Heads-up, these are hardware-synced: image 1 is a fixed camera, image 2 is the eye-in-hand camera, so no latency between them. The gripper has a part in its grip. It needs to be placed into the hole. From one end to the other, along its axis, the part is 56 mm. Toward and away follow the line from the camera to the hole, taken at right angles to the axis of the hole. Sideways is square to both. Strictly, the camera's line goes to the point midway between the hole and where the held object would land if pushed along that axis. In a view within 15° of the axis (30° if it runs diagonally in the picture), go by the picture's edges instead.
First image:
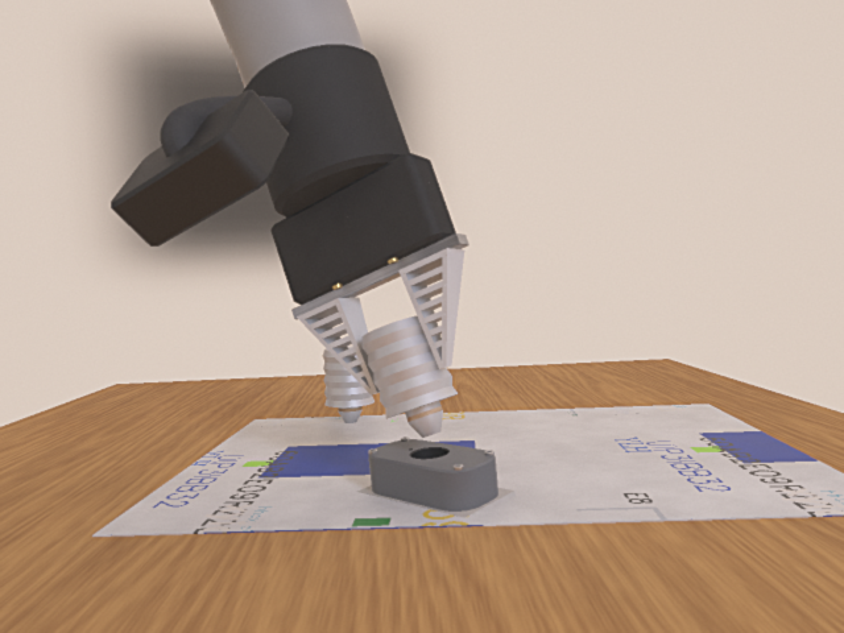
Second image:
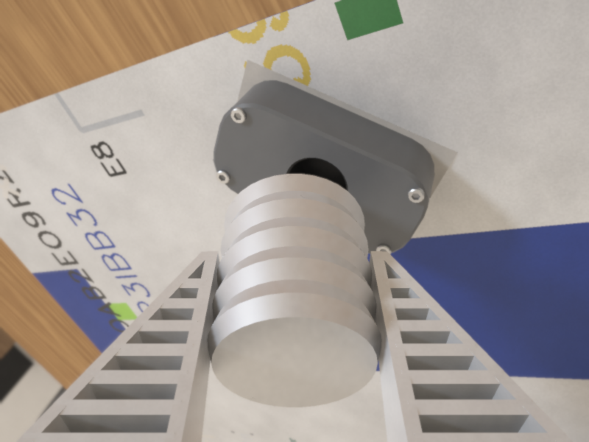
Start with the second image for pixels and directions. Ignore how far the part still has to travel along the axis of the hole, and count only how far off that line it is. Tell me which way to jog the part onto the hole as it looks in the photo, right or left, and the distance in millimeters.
Right, 4.4 millimeters
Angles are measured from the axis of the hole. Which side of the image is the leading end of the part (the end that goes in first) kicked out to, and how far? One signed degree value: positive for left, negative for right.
19°
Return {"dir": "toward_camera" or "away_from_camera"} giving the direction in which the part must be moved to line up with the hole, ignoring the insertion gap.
{"dir": "away_from_camera"}
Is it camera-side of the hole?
Yes.
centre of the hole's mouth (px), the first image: (429,453)
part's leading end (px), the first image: (431,434)
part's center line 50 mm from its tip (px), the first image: (398,337)
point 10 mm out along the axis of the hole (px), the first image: (427,433)
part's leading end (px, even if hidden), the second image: (294,194)
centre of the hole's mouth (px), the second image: (316,186)
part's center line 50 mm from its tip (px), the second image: (294,343)
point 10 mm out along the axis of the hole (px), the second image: (306,204)
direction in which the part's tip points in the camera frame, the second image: [0.00, -0.68, 0.73]
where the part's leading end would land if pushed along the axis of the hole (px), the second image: (304,176)
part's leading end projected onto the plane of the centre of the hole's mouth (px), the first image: (433,455)
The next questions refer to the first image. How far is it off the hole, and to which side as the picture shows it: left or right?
1.9 mm to the right
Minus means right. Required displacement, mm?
1.9 mm
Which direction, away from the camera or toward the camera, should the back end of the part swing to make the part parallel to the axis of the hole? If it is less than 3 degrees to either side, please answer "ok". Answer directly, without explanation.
toward
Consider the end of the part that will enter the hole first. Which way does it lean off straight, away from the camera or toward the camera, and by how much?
Toward the camera, 14°
